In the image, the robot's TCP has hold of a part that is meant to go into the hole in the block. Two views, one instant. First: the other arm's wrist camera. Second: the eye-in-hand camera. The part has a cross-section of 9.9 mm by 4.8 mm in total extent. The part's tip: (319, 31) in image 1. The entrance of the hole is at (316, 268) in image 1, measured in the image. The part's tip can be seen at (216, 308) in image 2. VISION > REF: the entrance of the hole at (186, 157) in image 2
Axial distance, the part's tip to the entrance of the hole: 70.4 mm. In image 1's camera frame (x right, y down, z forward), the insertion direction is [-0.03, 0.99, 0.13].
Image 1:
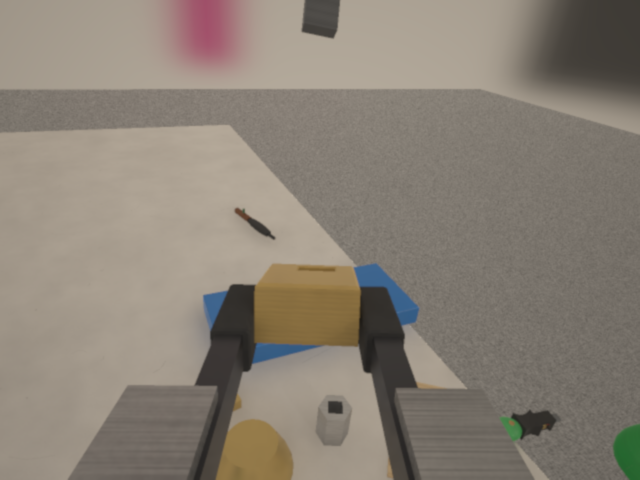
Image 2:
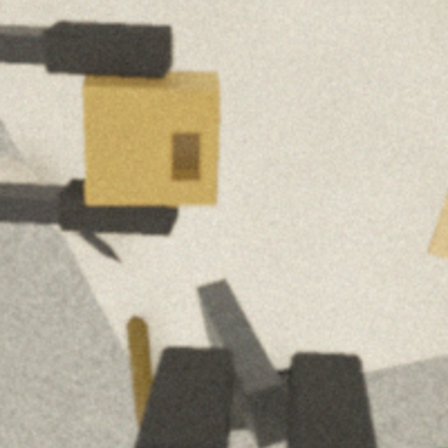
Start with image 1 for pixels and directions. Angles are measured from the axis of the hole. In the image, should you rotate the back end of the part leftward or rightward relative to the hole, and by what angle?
Leftward, 4°
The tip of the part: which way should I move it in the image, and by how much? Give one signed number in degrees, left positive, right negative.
-4°
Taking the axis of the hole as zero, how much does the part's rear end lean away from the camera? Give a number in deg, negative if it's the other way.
12
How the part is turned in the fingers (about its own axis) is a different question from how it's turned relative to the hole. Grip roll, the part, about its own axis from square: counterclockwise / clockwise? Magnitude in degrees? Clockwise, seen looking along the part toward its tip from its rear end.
11 deg counterclockwise
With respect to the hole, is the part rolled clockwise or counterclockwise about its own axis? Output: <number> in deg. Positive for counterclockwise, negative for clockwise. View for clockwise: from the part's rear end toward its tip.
13
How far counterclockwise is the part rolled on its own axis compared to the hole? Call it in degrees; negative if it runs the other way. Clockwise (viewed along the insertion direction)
13
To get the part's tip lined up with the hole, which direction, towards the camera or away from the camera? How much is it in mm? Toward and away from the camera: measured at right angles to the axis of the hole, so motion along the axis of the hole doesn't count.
2.6 mm towards
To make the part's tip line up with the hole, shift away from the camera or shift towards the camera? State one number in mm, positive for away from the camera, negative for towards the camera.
-2.6
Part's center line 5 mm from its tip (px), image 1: (320, 14)
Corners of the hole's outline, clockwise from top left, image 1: (299, 266), (334, 267), (335, 271), (297, 270)
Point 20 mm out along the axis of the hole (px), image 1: (318, 203)
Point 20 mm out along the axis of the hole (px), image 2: (189, 192)
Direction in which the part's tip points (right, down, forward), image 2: [-0.35, -0.47, 0.81]
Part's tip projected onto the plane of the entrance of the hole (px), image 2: (198, 151)
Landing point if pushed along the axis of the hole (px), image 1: (312, 266)
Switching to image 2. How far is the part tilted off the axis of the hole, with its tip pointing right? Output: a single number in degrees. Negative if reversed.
-12
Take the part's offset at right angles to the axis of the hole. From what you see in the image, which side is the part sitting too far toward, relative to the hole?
The right
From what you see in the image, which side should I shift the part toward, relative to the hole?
The left
